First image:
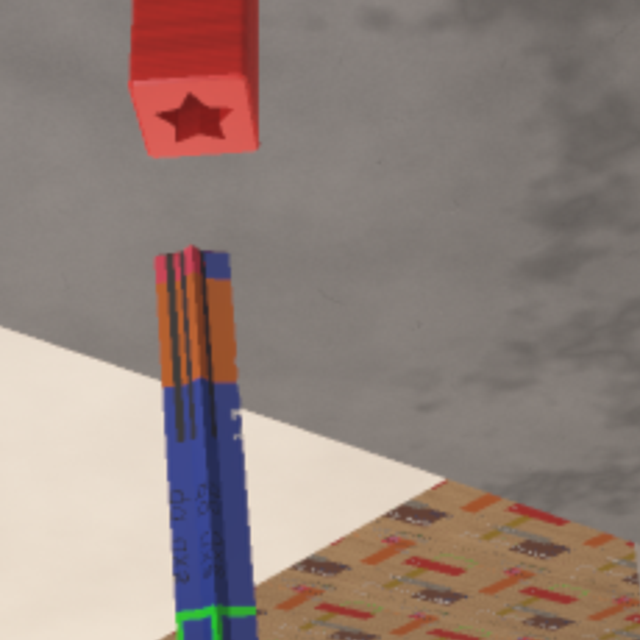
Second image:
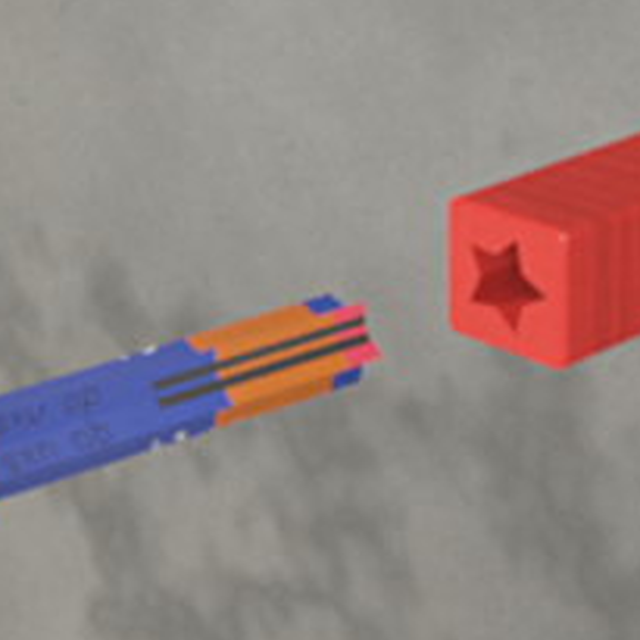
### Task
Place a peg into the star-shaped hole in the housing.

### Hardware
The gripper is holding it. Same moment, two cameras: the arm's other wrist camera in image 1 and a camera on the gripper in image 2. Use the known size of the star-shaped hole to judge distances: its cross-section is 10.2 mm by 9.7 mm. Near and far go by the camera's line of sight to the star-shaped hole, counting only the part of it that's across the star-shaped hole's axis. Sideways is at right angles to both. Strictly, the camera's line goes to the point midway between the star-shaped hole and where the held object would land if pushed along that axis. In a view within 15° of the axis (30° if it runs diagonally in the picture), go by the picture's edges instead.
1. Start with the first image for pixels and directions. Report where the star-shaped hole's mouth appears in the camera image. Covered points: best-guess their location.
[195, 119]

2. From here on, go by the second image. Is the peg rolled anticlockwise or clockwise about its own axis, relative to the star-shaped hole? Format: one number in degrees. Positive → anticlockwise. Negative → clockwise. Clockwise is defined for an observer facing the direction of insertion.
-7.7

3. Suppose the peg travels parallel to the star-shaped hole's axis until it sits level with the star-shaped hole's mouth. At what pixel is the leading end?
[497, 279]

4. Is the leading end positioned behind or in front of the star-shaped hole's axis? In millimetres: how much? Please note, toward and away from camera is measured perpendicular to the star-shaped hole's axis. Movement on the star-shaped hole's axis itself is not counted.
behind, 0.5 mm

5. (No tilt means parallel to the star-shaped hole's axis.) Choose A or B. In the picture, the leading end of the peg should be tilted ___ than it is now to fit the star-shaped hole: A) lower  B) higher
B

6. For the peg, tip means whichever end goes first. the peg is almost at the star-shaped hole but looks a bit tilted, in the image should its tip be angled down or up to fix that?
its tip should be angled up.

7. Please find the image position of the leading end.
[355, 334]

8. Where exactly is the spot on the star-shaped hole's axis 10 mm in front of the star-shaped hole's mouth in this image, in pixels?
[432, 311]

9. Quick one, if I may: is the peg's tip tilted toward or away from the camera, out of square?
Toward

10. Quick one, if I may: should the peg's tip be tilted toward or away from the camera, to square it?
Away

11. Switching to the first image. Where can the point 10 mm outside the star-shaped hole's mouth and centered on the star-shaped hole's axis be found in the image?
[194, 185]

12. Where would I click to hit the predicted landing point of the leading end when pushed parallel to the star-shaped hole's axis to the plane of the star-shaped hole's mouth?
[194, 123]

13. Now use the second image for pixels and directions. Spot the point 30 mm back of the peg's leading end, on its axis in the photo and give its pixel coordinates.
[75, 423]

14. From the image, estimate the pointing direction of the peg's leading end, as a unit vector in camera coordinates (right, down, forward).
[0.90, -0.22, 0.38]

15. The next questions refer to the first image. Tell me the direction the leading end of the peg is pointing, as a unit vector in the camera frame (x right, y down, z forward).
[-0.08, -0.95, 0.29]

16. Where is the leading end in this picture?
[191, 257]

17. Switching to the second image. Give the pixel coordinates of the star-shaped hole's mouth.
[503, 283]

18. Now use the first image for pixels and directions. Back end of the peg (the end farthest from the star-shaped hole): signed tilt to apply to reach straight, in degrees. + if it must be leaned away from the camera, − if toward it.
-10.3°

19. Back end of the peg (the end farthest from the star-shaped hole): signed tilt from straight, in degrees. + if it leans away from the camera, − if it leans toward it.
10.3°
